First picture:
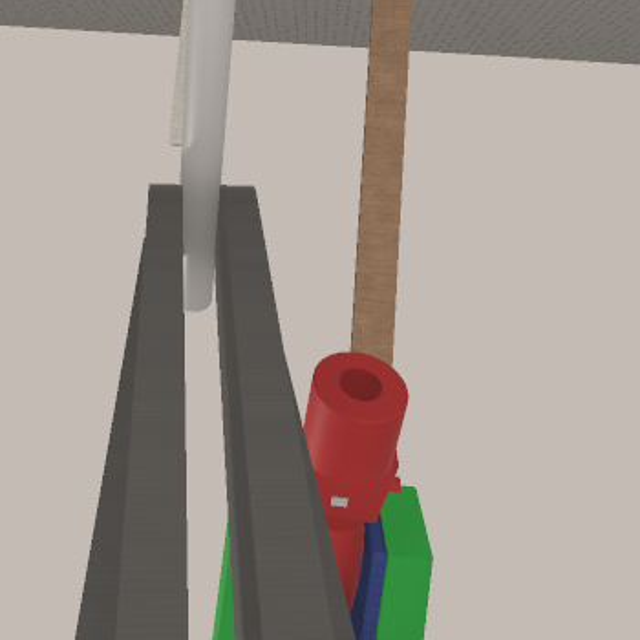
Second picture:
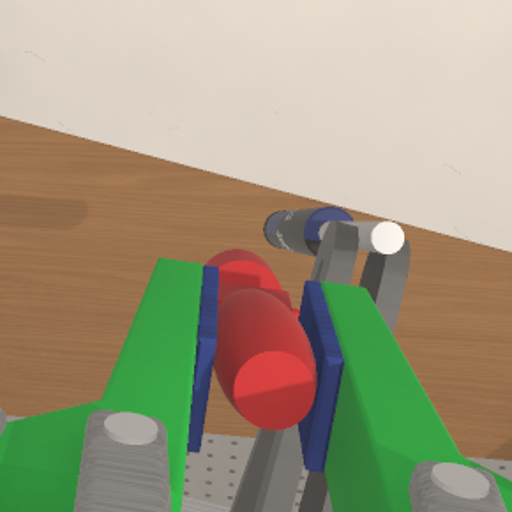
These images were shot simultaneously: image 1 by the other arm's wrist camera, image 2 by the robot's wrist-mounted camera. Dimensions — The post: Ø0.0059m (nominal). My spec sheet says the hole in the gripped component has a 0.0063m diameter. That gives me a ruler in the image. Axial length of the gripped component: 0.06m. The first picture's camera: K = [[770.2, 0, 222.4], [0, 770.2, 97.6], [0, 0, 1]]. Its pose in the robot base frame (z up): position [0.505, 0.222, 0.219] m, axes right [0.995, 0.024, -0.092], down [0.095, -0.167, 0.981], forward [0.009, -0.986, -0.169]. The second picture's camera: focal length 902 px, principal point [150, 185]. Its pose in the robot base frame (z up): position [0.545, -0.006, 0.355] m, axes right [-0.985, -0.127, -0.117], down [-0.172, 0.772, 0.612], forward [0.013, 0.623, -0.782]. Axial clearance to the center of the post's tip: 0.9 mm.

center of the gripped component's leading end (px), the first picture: [360, 384]
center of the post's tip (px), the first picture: [193, 298]
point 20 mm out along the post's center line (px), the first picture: [188, 382]
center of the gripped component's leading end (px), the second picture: [236, 287]
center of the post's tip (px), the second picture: [387, 237]
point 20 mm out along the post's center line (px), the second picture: [417, 240]
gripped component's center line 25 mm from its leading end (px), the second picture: [248, 319]
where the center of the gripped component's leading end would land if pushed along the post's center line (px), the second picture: [236, 286]
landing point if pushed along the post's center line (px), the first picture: [361, 379]
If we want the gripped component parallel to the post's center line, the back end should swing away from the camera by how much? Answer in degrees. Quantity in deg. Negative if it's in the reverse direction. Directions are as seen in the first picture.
7
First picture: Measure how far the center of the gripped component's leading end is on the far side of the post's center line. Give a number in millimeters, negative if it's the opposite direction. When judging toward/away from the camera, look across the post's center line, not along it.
-10.2
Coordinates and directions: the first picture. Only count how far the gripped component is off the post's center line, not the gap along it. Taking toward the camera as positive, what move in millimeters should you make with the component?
-10.2 mm
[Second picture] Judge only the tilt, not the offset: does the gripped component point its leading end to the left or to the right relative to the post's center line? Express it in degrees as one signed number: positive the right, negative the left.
0
